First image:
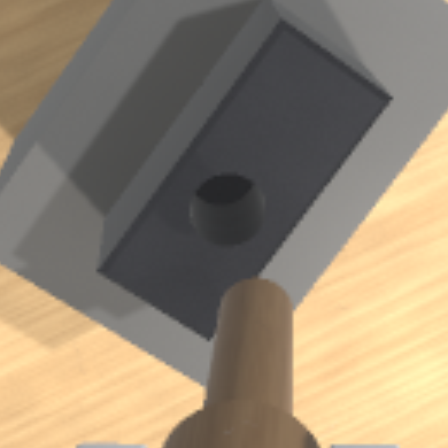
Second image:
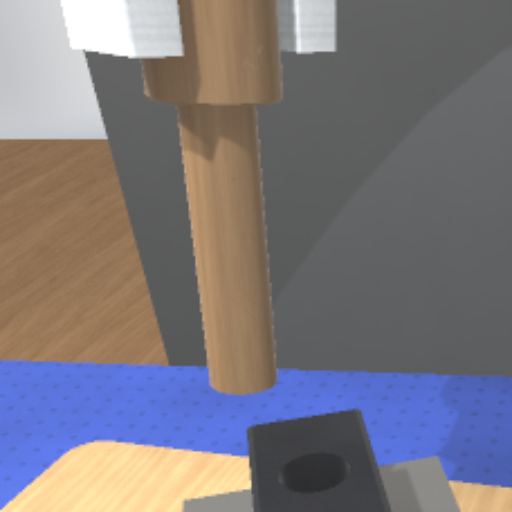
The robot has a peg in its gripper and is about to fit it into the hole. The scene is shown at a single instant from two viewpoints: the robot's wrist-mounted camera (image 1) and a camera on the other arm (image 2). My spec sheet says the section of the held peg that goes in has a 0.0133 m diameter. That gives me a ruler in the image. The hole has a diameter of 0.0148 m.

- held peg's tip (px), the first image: (256, 312)
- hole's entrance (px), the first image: (228, 210)
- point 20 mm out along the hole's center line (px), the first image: (234, 247)
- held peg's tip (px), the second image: (244, 381)
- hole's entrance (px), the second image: (314, 472)
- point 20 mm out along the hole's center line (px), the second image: (300, 389)
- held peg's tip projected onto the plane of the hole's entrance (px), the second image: (261, 460)
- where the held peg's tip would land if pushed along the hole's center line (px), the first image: (248, 271)
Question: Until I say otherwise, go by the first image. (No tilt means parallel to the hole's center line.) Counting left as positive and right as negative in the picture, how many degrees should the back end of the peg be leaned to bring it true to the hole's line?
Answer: -7°
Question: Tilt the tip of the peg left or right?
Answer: Left
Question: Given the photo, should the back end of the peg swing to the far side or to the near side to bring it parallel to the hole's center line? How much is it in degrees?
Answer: 1 degree to the far side
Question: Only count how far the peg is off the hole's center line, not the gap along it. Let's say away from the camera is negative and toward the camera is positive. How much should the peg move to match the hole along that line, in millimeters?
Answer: +13.2 mm
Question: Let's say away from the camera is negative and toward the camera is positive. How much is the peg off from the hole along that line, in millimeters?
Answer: -13.2 mm
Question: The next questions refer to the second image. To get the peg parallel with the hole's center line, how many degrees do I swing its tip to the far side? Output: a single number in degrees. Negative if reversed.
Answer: 4
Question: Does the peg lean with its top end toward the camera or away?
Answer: away
